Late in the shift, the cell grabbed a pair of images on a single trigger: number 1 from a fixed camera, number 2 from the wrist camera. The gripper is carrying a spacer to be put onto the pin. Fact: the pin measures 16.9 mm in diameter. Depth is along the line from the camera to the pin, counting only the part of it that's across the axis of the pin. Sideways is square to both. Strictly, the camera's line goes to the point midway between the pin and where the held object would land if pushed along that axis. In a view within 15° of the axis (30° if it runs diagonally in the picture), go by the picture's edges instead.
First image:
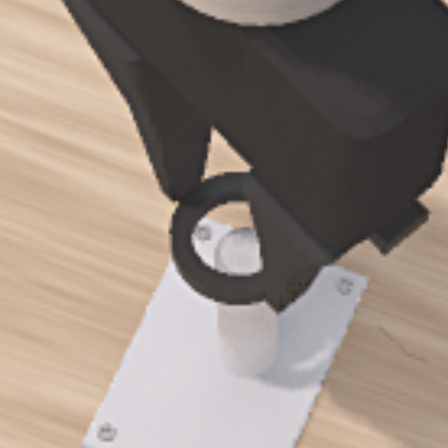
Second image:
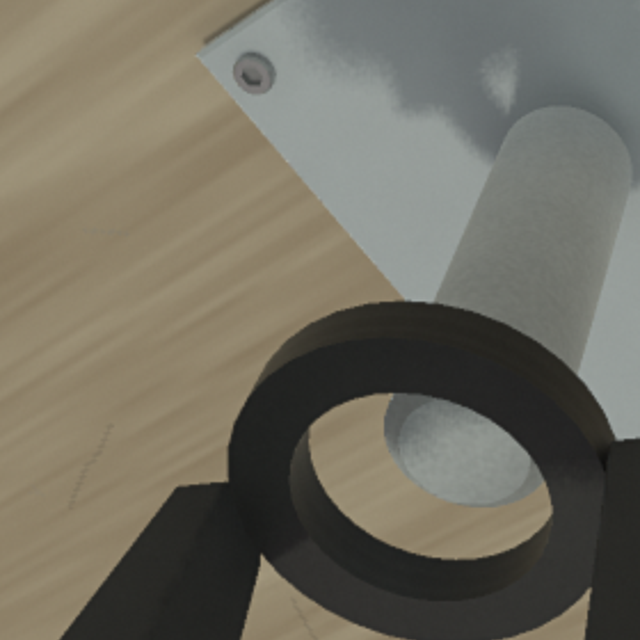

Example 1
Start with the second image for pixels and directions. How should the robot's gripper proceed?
It's lined up and straight, so push it straight on.

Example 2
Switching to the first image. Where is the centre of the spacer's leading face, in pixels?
[239, 243]

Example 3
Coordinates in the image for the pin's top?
[245, 252]

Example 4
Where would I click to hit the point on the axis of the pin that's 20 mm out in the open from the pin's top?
[244, 217]

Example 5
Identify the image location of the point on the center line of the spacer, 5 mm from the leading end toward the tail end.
[239, 235]

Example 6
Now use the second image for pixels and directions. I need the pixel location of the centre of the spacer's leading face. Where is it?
[436, 461]

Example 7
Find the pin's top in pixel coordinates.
[464, 452]

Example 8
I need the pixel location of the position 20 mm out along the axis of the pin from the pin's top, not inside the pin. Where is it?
[416, 588]

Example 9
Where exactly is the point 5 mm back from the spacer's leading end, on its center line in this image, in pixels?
[424, 493]

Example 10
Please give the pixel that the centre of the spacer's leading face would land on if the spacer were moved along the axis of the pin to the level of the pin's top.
[439, 453]

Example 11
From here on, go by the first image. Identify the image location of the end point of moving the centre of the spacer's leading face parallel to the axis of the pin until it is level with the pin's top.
[239, 246]
